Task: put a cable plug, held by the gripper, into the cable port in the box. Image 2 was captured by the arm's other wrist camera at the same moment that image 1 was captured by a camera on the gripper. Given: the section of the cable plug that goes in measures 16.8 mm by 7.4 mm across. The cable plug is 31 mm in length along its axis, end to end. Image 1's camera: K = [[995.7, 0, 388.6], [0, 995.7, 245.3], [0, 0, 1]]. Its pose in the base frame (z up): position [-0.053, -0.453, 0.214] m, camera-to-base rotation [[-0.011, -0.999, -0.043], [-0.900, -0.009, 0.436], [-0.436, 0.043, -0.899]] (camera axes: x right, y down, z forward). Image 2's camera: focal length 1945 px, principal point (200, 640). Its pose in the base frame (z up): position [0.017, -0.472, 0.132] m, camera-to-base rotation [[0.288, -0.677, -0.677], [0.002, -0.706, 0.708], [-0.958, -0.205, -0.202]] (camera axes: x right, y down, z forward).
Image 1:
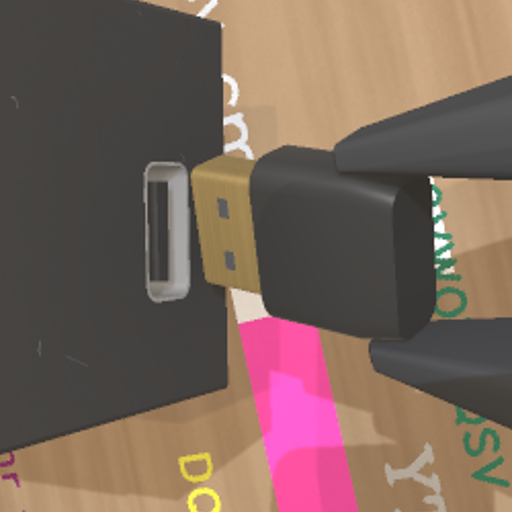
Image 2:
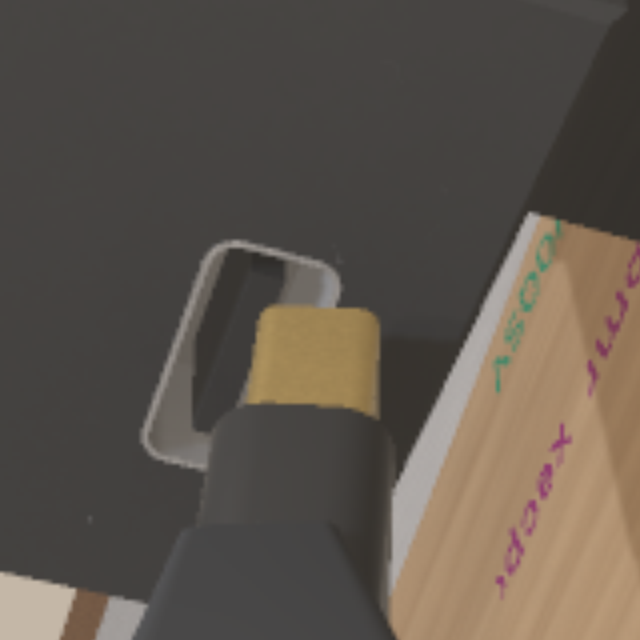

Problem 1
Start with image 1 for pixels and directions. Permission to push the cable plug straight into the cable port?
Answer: Not yet. Tilt the cable plug's tail end 8.7° toward the top of the picture and 4.5° further from the camera, pivoting on its tip. Roll it 19.6° clockwise, as seen from its tail end. Shift the cable plug 1.6 mm toward the bottom of the picture and 5.0 mm nearer to the camera. Then guide it straight in.
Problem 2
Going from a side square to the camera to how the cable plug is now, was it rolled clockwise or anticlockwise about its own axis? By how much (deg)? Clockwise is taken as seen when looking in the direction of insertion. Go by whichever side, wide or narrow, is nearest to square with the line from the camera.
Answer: 27.6° anticlockwise
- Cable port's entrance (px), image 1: (167, 231)
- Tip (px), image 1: (215, 219)
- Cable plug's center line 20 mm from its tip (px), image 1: (336, 242)
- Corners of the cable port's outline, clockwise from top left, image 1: (146, 164), (185, 166), (188, 294), (149, 299)
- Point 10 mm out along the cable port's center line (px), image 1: (230, 231)
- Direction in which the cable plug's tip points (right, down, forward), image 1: [-0.85, -0.16, 0.50]
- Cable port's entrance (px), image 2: (237, 365)
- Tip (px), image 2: (320, 403)
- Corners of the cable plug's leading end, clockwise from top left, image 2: (258, 301), (380, 306), (376, 494), (266, 489)
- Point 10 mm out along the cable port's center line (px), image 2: (239, 462)
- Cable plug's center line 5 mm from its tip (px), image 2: (313, 459)
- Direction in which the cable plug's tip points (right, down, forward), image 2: [0.12, -0.78, 0.61]
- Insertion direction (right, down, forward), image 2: [0.00, -0.71, 0.71]
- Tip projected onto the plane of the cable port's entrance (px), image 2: (317, 365)
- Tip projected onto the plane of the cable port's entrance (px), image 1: (190, 219)
